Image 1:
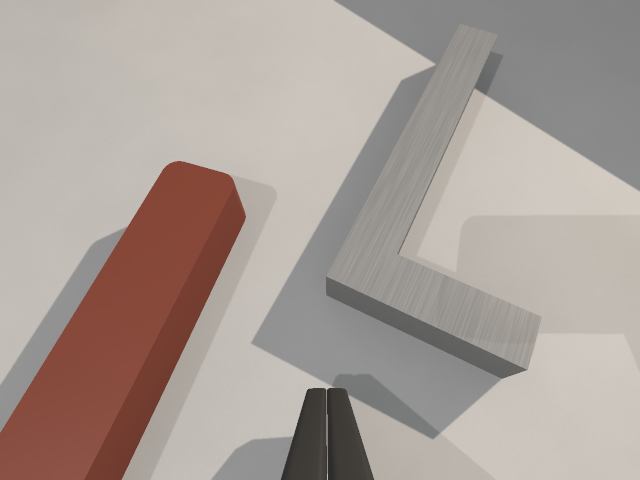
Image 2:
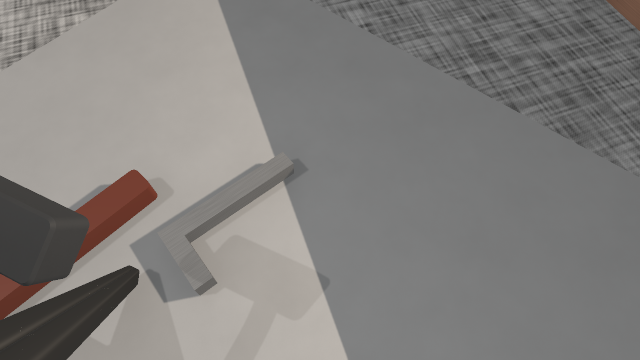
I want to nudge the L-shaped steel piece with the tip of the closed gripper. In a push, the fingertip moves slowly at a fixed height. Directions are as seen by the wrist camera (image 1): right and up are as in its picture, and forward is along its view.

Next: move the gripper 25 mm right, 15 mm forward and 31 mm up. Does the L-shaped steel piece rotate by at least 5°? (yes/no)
no

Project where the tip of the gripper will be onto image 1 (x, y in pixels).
(405, 286)
